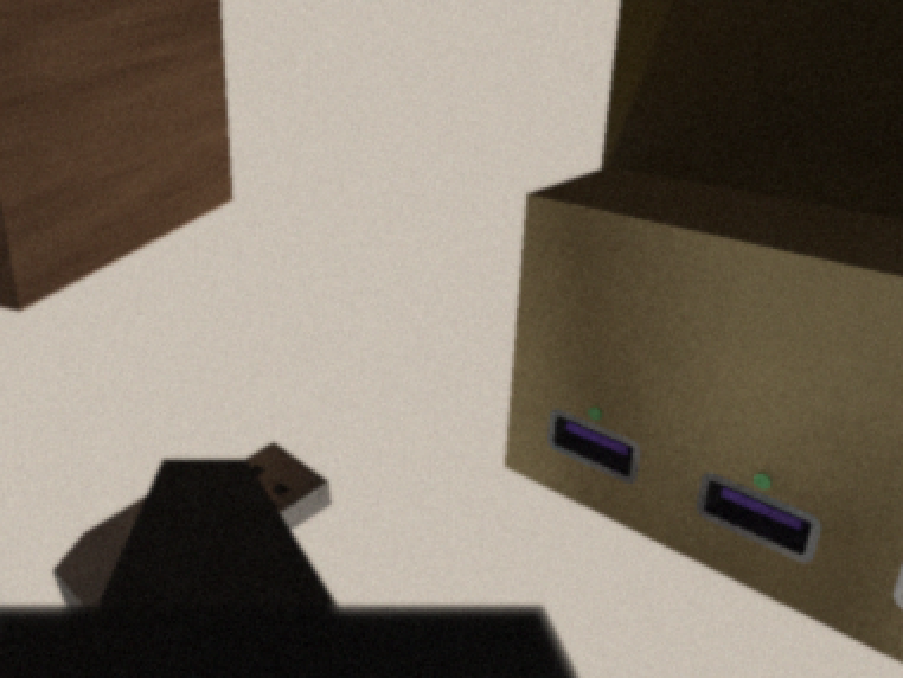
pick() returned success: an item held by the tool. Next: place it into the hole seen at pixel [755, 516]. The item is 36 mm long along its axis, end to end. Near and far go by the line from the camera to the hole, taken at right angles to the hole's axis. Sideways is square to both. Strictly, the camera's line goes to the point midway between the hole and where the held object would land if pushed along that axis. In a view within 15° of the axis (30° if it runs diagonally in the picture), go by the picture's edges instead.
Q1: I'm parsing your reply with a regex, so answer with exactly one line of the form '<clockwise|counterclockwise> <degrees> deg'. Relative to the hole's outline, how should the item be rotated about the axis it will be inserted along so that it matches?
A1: counterclockwise 4 deg
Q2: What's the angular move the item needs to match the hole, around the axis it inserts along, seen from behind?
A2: 4 degrees counterclockwise
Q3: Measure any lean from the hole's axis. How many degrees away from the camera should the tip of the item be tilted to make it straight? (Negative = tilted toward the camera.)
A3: 8°
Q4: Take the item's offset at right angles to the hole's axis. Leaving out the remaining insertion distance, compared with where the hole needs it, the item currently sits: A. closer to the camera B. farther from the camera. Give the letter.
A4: B
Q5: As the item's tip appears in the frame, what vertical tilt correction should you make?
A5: Tip tilted down
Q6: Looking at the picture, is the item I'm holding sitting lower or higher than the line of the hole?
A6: higher
